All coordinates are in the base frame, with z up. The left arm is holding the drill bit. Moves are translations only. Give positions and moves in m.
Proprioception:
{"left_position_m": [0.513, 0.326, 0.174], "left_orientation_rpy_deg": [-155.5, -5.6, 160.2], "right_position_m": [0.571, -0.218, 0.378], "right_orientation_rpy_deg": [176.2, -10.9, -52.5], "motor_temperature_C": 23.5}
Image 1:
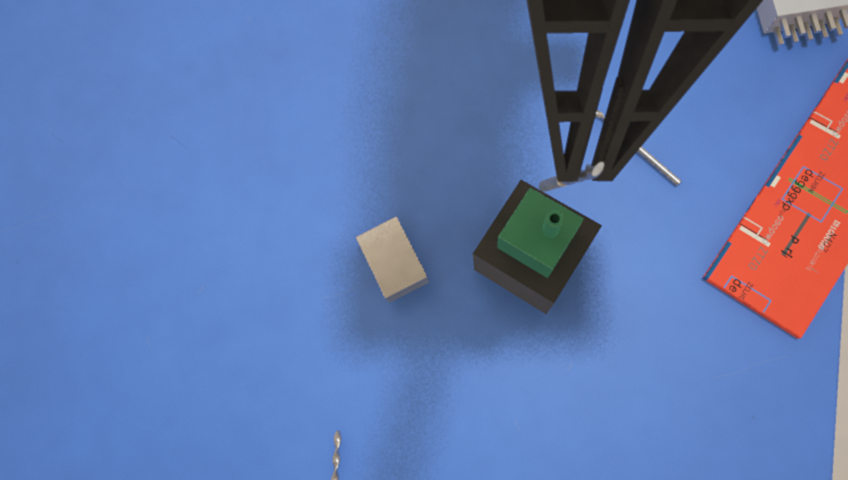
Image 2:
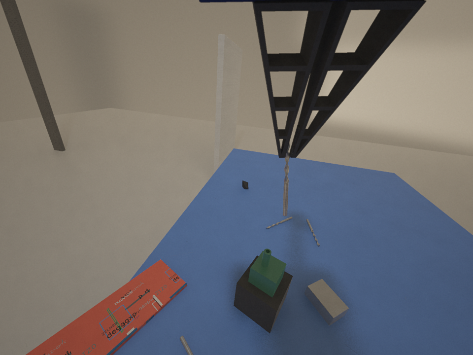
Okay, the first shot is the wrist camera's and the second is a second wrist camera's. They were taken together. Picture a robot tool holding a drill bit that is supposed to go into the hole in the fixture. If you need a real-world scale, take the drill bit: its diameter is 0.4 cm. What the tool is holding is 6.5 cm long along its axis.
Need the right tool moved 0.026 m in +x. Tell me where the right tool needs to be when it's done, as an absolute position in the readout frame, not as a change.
[0.597, -0.218, 0.378]
